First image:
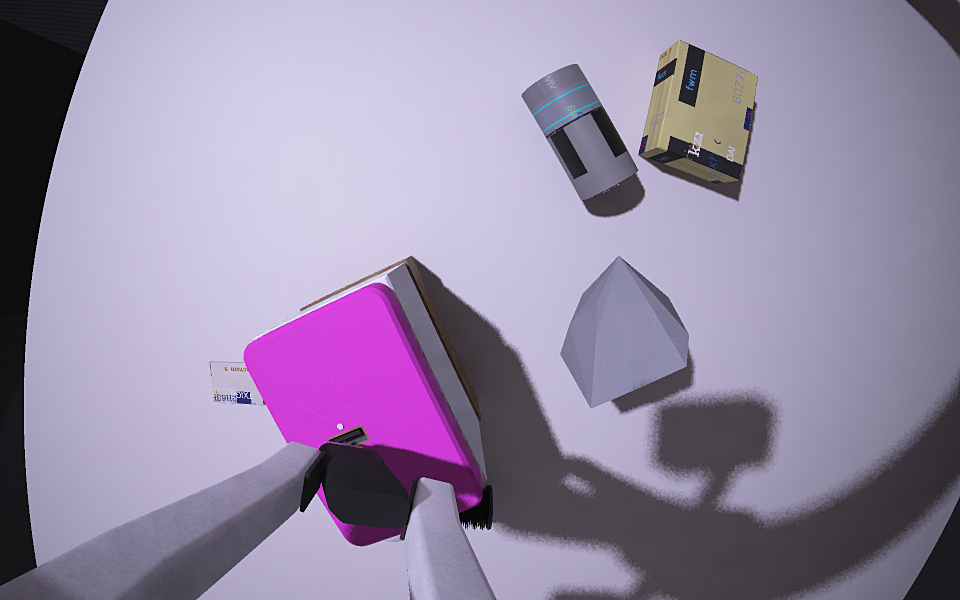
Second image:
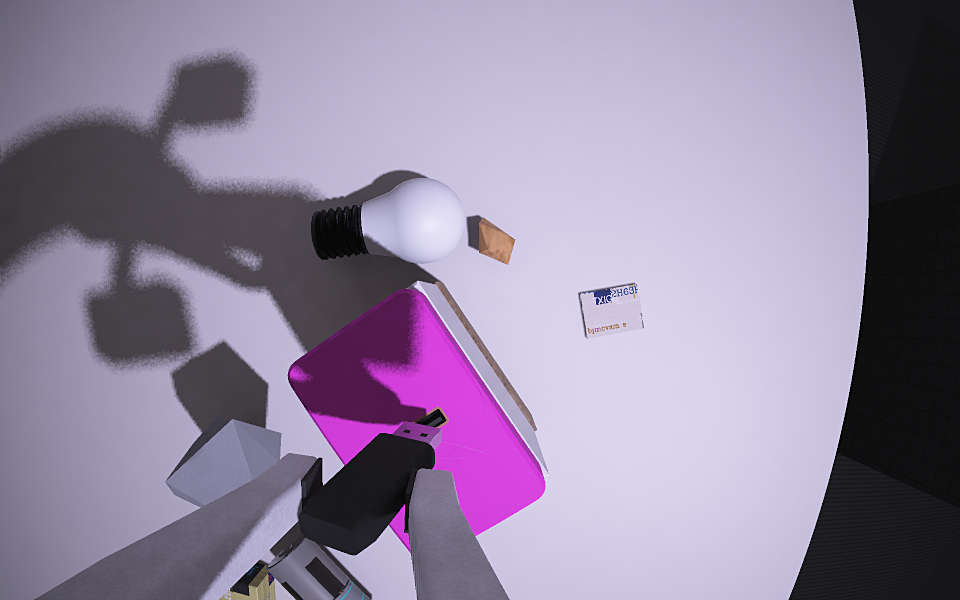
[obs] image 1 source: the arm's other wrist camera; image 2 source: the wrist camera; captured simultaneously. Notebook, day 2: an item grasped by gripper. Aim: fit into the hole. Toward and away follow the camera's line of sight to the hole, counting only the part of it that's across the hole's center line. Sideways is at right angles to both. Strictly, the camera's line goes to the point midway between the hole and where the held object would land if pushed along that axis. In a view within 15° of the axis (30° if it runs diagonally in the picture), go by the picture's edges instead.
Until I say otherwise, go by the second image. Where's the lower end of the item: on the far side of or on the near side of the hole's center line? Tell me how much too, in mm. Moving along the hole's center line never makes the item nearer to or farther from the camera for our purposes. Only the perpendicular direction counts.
0.0 mm

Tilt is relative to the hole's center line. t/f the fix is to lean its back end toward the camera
true

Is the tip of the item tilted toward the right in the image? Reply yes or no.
yes

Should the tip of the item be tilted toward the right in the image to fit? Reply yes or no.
no

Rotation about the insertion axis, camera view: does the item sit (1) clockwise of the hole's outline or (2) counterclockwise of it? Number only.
1

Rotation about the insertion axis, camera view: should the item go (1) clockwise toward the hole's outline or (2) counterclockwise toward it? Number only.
2
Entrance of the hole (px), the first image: [347, 439]
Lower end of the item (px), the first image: [343, 450]
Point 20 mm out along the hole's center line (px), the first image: [334, 467]
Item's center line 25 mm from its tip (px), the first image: [354, 473]
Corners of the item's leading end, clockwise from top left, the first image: [325, 440], [363, 446], [360, 460], [322, 454]
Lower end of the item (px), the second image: [423, 431]
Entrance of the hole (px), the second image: [426, 424]
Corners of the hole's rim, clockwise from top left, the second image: [406, 428], [438, 408], [447, 420], [415, 440]
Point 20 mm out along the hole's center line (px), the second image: [418, 442]
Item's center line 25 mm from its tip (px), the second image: [384, 474]
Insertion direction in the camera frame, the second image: [0.03, 0.00, 1.00]
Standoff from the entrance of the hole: 8.1 mm
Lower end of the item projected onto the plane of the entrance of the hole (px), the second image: [426, 424]
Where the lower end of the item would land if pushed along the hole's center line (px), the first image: [348, 440]
